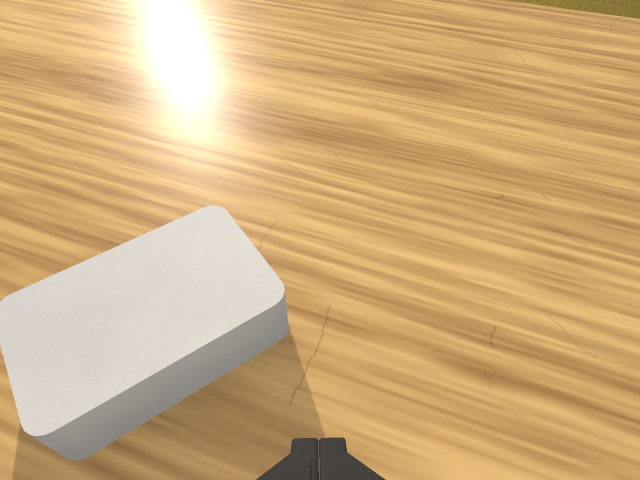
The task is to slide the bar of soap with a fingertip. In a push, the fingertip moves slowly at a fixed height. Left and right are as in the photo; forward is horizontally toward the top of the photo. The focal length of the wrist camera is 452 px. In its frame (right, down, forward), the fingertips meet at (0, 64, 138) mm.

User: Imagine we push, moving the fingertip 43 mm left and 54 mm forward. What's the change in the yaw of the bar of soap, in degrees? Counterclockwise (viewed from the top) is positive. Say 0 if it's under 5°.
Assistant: 26

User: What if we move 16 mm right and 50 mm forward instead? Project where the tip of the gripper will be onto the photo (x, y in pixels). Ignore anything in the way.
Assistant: (360, 308)
